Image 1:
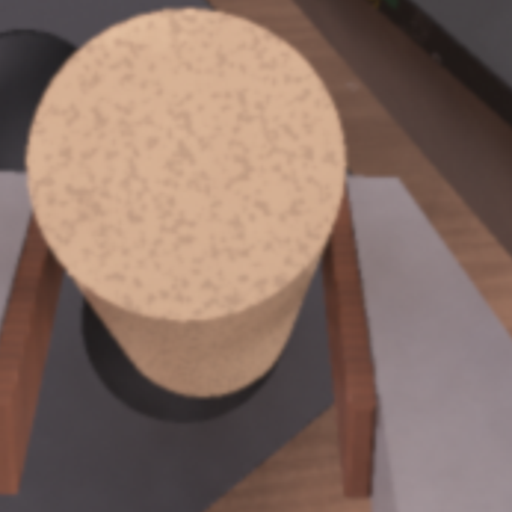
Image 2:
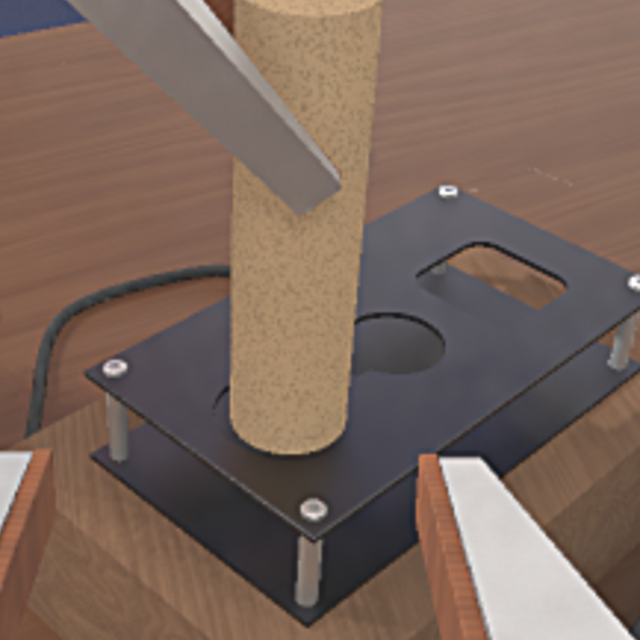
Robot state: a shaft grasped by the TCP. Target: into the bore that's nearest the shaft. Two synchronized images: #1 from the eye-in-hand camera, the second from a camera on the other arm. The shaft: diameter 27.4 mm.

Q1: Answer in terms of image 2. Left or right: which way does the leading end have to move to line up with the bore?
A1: Left
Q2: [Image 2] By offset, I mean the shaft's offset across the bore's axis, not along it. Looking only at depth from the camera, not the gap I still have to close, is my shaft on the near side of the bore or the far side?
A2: It's on the near side.
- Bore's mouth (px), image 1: x=184, y=317
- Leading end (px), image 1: x=203, y=305
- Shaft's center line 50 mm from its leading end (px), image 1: x=197, y=254
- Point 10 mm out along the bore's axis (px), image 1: x=182, y=309
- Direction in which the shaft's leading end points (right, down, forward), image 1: [-0.01, 0.25, 0.97]
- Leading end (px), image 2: x=288, y=415
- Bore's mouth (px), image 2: x=279, y=412
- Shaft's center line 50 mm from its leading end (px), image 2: x=296, y=234
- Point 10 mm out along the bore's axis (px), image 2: x=280, y=379
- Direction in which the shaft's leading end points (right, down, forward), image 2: [-0.03, 0.77, 0.63]
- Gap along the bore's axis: 1.3 mm
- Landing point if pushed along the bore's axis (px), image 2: x=287, y=419
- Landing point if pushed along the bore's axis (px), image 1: x=204, y=306
